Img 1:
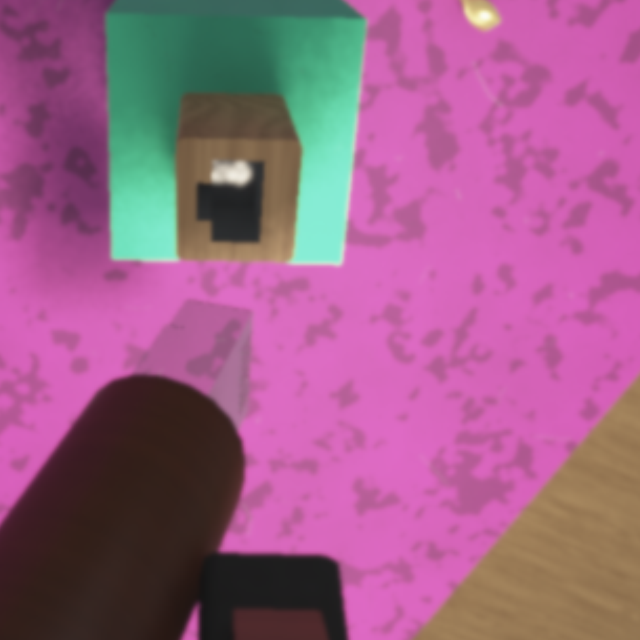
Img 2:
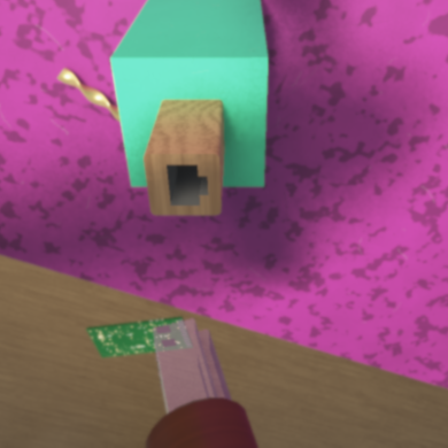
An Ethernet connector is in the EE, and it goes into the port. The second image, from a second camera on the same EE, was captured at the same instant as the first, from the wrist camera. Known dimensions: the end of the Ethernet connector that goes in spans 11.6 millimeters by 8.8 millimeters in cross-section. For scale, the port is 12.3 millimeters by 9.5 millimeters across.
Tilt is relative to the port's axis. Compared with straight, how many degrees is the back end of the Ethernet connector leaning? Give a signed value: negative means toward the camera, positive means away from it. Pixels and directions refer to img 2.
-8°

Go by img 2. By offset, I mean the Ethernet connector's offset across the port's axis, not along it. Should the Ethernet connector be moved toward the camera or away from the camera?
away from the camera

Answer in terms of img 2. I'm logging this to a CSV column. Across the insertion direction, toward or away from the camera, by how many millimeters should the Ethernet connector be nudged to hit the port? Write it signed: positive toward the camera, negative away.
-0.6

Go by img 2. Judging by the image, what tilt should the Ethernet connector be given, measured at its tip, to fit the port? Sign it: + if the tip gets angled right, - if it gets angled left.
17°

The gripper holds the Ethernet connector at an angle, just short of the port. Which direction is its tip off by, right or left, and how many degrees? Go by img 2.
Left, 17 degrees

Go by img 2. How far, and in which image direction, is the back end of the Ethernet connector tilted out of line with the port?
17° to the right

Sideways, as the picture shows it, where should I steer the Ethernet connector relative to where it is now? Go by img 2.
Further left
